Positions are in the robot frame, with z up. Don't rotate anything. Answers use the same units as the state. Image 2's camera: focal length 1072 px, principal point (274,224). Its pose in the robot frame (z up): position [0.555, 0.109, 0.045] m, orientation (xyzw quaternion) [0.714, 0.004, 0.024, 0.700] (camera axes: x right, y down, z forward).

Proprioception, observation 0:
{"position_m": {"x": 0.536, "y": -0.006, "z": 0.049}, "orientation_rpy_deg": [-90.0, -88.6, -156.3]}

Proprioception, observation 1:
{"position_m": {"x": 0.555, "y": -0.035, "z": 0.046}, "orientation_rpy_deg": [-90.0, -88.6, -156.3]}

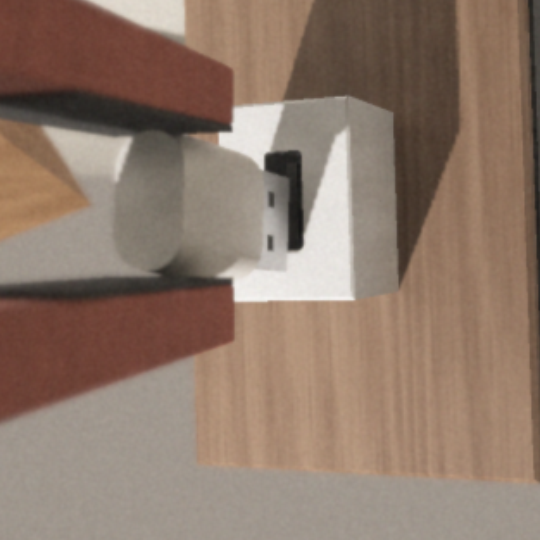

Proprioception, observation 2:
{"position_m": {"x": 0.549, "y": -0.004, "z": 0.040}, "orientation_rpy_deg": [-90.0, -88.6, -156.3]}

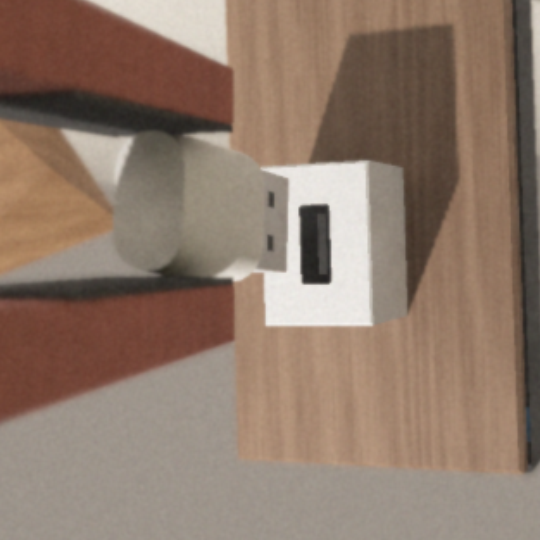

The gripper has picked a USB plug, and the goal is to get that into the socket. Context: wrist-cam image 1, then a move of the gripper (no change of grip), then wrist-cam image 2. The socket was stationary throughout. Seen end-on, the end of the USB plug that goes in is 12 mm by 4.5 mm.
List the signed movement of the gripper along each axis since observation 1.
{"x": -0.006, "y": 0.031, "z": -0.006}

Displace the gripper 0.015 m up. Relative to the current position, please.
{"x": 0.000, "y": 0.000, "z": 0.015}
